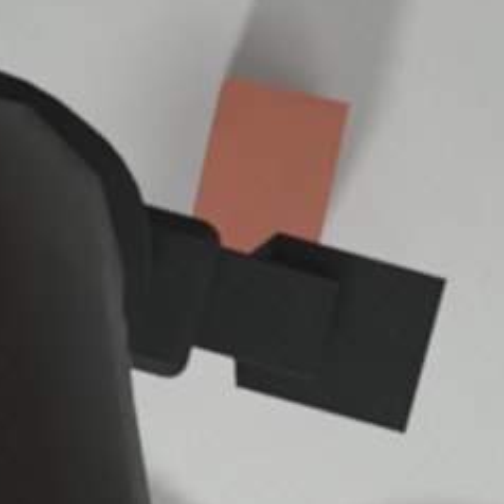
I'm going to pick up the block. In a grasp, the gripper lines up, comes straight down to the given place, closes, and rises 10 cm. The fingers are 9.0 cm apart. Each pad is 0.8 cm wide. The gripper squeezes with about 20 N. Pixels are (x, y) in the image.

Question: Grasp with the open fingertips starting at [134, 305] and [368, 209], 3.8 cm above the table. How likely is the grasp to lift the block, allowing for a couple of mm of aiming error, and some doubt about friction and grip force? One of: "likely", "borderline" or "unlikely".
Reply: borderline
